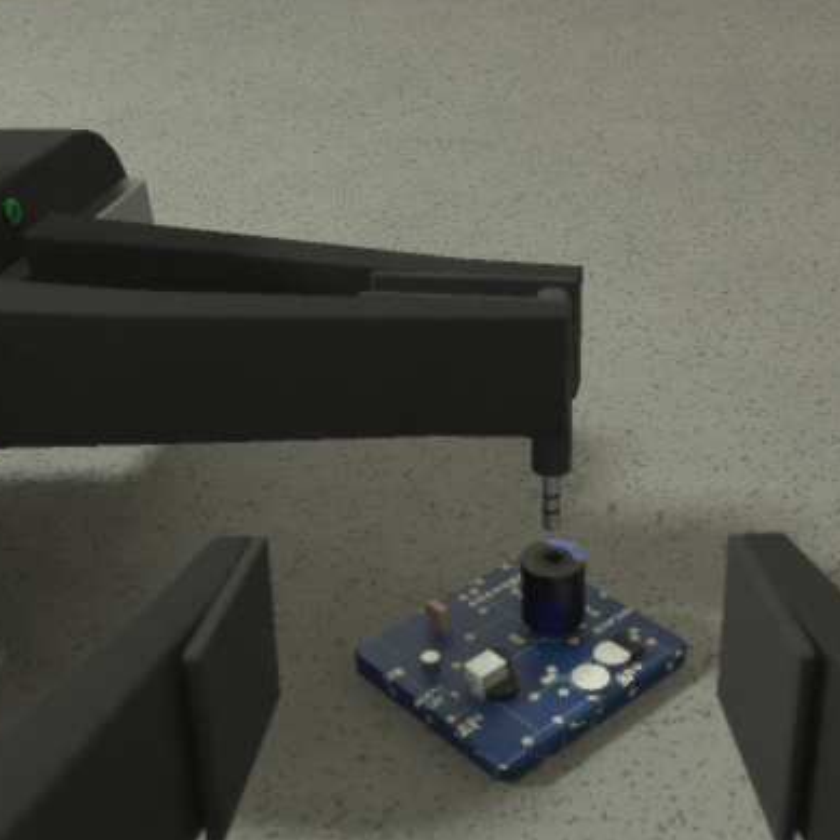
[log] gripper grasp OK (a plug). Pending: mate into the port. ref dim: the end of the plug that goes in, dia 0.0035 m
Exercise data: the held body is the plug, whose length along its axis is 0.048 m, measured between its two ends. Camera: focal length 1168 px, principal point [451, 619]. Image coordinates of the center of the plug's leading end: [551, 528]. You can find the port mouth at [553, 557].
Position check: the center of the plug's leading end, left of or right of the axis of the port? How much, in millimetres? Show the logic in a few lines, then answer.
Tip at [551, 528], port at [553, 557]
Gap along the axis ≈ 7.8 mm
Pushed straight in, it lands at [551, 560]
Its miss has a component of 2.2 px left
Scale that way ≈ 4.97 px/mm
Offset = 2.2 / 4.97 = 0.4 mm
Final answer: left, 0.4 mm
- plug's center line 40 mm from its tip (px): [551, 339]
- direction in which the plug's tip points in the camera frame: [0.05, 0.78, 0.62]
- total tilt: 0°
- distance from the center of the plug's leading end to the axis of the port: 0.9 mm
